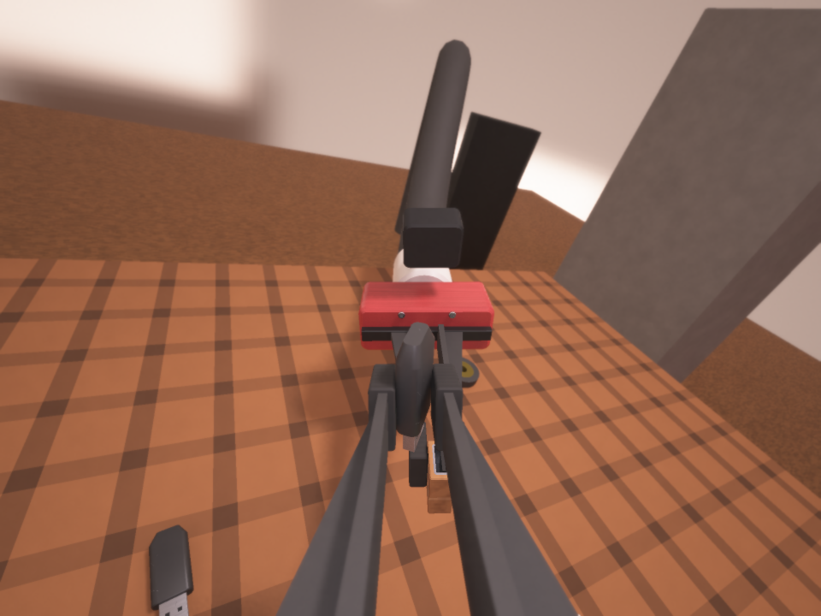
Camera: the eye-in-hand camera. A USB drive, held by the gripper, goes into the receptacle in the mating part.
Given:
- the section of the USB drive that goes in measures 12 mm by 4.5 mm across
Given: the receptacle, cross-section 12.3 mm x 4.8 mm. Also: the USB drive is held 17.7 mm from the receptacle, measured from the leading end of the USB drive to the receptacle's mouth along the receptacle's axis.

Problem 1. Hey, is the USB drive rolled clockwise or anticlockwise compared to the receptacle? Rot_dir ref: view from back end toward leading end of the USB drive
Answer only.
Clockwise
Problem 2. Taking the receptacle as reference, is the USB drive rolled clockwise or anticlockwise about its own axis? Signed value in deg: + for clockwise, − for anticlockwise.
19
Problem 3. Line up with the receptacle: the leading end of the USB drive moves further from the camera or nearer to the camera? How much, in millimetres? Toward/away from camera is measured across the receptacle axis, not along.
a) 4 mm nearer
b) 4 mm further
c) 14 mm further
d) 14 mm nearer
b
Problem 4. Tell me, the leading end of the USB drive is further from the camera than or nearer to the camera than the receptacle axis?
Nearer
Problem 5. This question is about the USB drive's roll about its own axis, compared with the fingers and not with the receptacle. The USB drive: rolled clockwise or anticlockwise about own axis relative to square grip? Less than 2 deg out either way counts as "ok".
Clockwise
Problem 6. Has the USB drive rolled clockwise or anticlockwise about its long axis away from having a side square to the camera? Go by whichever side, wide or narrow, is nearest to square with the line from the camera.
Clockwise
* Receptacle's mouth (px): x=441, y=458
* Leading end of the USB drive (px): x=413, y=437
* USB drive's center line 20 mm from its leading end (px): x=414, y=400
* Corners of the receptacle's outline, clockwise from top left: x=434, y=445, x=445, y=445, x=448, y=472, x=436, y=472
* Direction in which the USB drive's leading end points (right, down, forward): [-0.01, 0.84, 0.54]
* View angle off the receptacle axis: 34 deg
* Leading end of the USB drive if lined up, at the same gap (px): x=443, y=430
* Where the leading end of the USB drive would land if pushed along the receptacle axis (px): x=413, y=465
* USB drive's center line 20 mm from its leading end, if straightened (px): x=414, y=400
